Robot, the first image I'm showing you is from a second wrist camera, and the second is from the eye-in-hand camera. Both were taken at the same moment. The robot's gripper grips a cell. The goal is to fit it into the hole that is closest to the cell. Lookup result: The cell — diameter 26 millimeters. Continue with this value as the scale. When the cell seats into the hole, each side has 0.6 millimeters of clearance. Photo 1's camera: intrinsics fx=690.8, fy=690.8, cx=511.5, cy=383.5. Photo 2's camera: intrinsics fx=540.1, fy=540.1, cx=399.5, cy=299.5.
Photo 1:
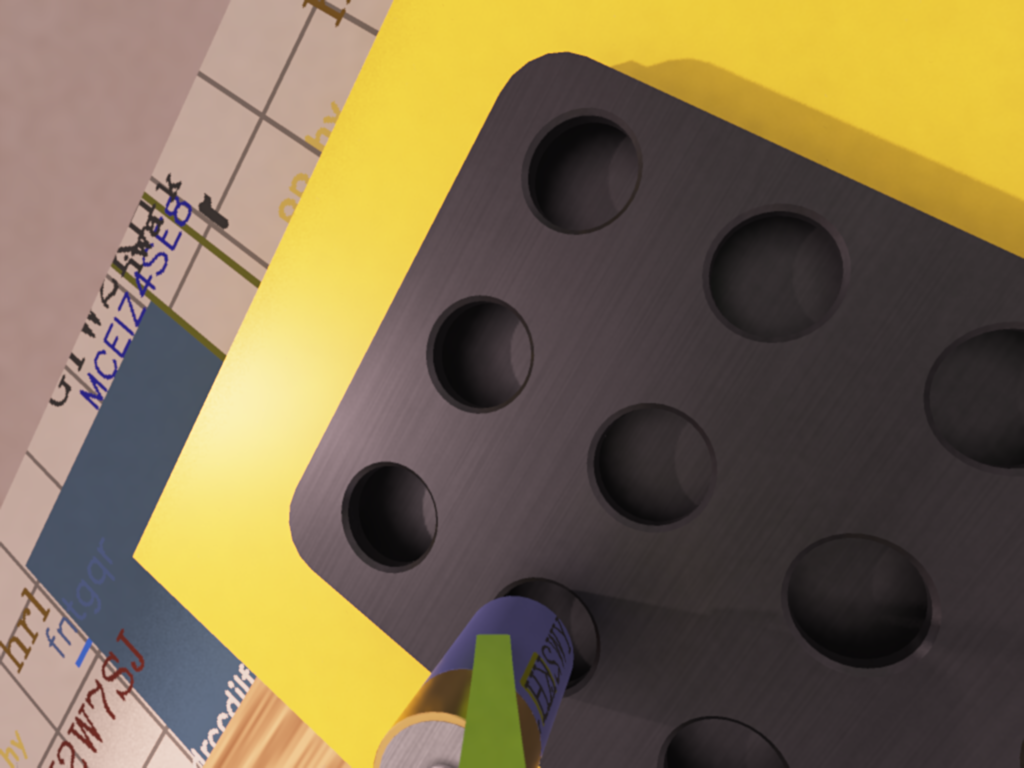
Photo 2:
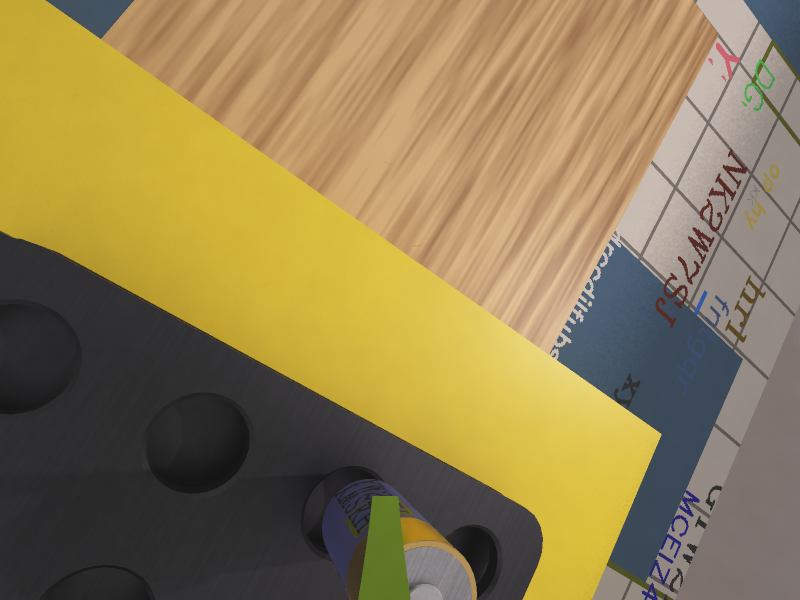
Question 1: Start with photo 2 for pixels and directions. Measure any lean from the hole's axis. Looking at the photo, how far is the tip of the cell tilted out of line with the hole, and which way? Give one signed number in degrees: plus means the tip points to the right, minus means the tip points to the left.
6.8°
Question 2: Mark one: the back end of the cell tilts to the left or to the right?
left
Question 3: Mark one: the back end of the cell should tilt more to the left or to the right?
right
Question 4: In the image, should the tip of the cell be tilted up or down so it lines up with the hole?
up
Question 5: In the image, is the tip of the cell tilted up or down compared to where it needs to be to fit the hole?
down
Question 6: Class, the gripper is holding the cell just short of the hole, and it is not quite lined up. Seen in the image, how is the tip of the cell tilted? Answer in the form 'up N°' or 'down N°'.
down 4.3°
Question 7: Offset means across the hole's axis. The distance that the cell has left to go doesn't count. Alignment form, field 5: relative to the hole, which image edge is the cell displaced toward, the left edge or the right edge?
Right edge
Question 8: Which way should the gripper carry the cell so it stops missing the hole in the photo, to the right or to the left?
It should carry it to the left.
